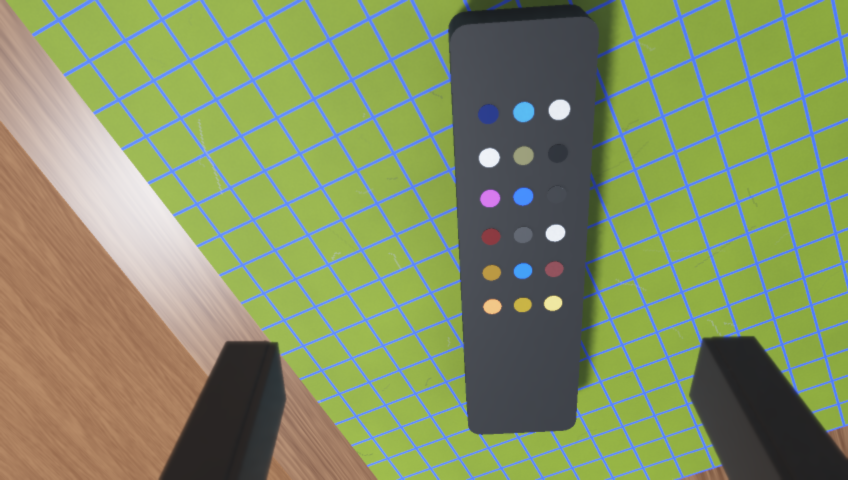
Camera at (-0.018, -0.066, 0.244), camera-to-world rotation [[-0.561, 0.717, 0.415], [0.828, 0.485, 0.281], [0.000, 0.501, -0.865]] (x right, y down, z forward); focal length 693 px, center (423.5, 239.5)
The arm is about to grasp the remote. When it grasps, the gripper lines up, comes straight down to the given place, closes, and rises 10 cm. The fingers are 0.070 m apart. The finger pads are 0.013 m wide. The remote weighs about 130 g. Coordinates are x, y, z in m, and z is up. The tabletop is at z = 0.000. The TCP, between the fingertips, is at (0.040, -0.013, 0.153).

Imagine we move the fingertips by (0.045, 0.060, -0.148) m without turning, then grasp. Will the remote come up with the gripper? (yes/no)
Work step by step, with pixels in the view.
Open fingertips: (425, 263) and (597, 261)
Their height above the table: 0.005 m
Way in: clear.
The fingers overlap it by 0.014 m from their tips.
Width at the pads: 0.047 m
Once gripped, the pads press on it head-on.
Weight: about 130 g
Center of mass: (519, 249), 0.008 m horizontally from the middle of where it's gripped
The pads can hold that.
Answer: yes

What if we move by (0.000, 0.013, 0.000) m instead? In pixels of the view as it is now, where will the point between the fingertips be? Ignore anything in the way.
(549, 401)

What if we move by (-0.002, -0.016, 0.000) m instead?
(414, 319)

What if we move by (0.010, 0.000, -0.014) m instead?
(452, 352)
